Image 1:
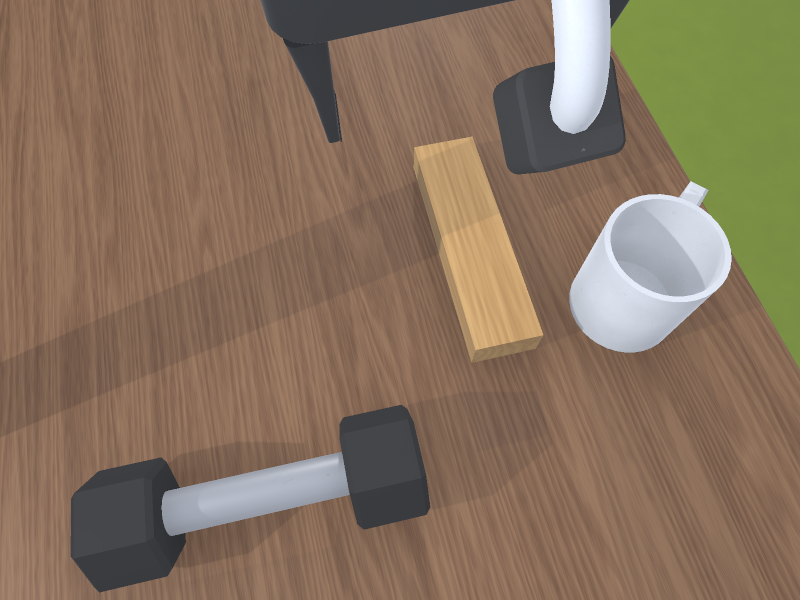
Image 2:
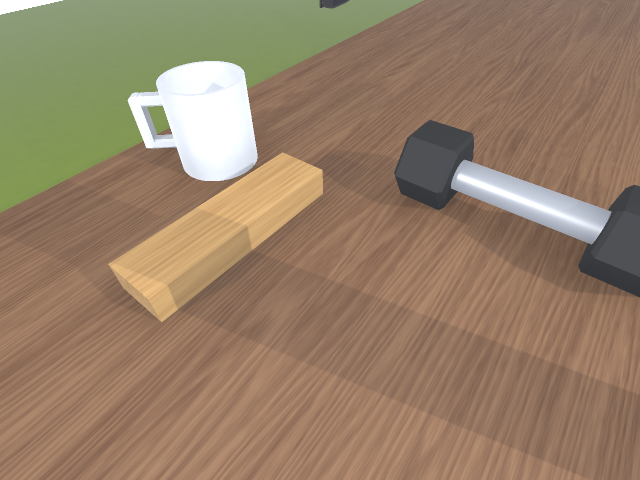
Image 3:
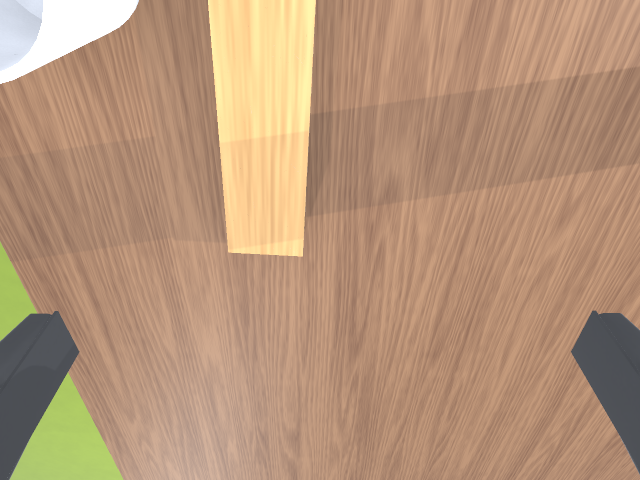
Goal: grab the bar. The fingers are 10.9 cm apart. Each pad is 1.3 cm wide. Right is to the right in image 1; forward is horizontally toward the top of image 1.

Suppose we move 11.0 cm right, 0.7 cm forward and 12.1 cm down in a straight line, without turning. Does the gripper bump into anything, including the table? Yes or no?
Yes
